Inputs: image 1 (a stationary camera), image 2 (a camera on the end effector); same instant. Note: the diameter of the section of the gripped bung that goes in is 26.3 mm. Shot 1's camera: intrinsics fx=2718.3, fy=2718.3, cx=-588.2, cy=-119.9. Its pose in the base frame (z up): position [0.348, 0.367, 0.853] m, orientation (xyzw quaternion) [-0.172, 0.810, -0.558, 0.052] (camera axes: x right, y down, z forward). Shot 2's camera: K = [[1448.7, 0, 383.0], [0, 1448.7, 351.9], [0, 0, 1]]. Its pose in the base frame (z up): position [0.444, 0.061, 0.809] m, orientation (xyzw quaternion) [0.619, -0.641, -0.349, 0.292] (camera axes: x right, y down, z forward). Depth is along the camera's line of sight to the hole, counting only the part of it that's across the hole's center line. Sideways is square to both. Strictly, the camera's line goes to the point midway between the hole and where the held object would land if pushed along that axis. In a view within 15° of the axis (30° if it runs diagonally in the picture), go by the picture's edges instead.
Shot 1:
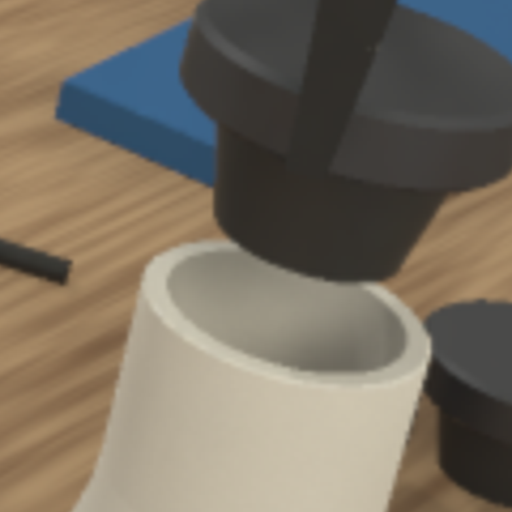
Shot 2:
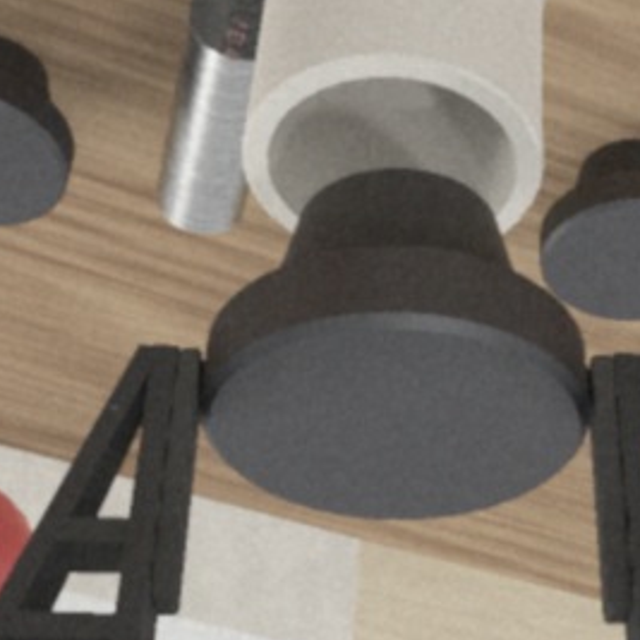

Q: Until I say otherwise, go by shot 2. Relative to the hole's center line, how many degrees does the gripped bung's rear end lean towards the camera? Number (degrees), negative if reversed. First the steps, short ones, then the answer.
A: If it were straight, the gripped bung would be seen about 49° from end-on
It's seen about 51° from end-on
Its rear end leans 51 - 49 = 2° farther from the camera, so its leading end points closer to the camera
Answer: -2
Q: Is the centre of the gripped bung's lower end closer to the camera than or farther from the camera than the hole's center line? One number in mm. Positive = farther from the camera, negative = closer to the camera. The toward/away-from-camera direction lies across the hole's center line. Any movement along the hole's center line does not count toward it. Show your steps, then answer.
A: Shot 2: leading end at (397, 234), hole at (391, 169)
Shot 1: leading end at (306, 237), hole at (286, 309)
Let g be the gap along the axis, d the offset away from shot 2's camera, and s the offset to the right in shot 2
s ≈ 1.1 mm
In shot 2 it looks 6.7 mm out along the axis: 0.73 g + 0.68 d = 6.7
In shot 1 it looks 0.2 mm across the axis (right is positive): 1.0 d + 0.04 s = 0.2
Solving: g = 9.0 mm, d = 0.2 mm
Answer: 0.2
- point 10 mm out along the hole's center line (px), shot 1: (306, 233)
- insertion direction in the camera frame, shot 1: [-0.11, 0.92, 0.37]
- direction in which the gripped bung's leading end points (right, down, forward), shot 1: [-0.15, 0.92, 0.35]
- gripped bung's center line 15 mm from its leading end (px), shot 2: (395, 354)
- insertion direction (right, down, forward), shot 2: [0.06, -0.81, 0.59]
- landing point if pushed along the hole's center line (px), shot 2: (402, 171)
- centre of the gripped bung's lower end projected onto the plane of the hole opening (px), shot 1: (288, 305)
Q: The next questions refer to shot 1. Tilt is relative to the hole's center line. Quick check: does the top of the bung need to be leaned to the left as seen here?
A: Yes.
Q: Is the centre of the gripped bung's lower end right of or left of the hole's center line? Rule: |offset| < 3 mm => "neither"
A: neither
